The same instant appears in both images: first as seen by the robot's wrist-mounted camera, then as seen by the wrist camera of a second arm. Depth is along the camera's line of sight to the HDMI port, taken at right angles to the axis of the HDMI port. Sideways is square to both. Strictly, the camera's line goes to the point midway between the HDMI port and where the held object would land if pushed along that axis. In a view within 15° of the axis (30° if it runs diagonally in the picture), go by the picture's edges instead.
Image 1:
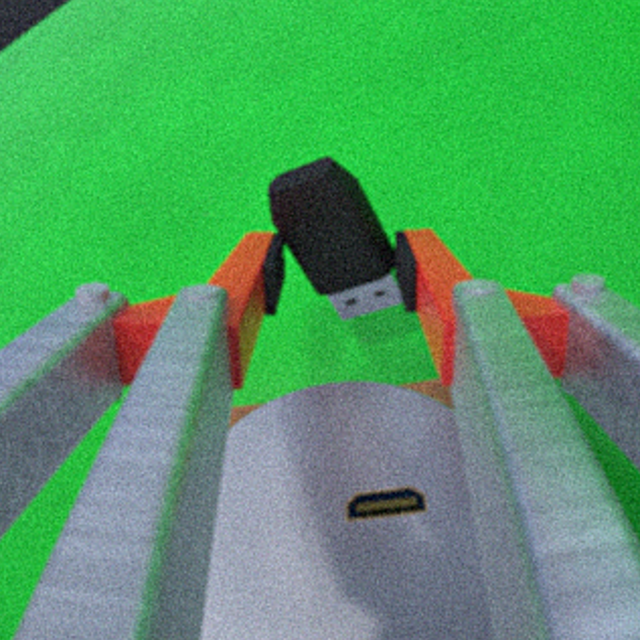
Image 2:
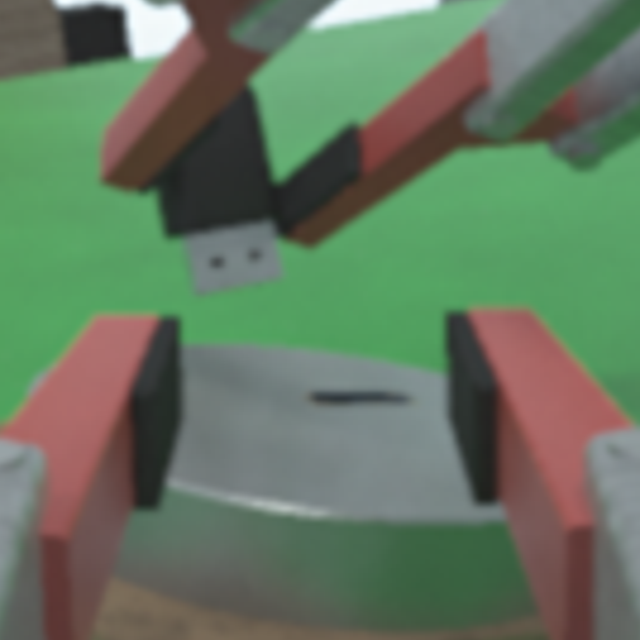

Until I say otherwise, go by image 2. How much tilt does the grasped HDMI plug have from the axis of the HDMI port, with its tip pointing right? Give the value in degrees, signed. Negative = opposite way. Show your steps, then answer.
Tip at (235, 288)
20 mm back along its center line: (209, 156)
If it were straight, that would be at (252, 155)
The difference has a component of 43.8 px left
At about 6.76 px/mm, that's 43.8 / 6.76 = 6.5 mm
Its tail end leans asin(6.5 / 20) = 19° that way, so its tip points right
So: 19
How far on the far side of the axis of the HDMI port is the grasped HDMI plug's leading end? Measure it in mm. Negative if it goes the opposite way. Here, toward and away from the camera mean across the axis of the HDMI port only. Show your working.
Image 2: tip at (235, 288), HDMI port at (358, 397)
Image 1: tip at (374, 305), HDMI port at (385, 503)
Let g be the gap along the axis, d the offset away from image 2's camera, and s the offset to the right in image 2
s ≈ -18.3 mm
In image 2 it looks 13.3 mm out along the axis: 0.97 g + 0.25 d + 0.01 s = 13.3
In image 1 it looks 23.0 mm across the axis (right is positive): 0.88 d + 0.48 s = 23.0
Solving: g = 4.6 mm, d = 36.1 mm
So: 36.1
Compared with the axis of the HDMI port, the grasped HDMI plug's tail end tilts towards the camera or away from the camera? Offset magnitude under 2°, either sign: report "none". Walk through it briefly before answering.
If it were straight, the grasped HDMI plug would be seen about 79° from end-on
It's seen about 90° from end-on
Its tail end leans 90 - 79 = 11° away from the camera, so its tip points towards the camera
So: Away
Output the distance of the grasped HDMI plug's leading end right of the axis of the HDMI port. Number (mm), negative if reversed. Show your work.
Tip at (235, 288), HDMI port at (358, 397)
Gap along the axis ≈ 4.6 mm
Pushed straight in, it lands at (232, 319)
Its miss has a component of 134.4 px left
Scale that way ≈ 7.33 px/mm
Offset = 134.4 / 7.33 = 18.3 mm
So: -18.3
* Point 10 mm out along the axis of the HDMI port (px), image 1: (374, 490)
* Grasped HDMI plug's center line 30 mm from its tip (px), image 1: (308, 190)
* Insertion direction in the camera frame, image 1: [0.24, 0.66, 0.71]
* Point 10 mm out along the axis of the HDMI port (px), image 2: (369, 319)
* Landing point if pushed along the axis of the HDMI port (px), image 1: (378, 316)
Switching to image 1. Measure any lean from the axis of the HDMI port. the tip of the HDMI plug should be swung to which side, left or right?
left
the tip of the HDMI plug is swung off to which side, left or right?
right
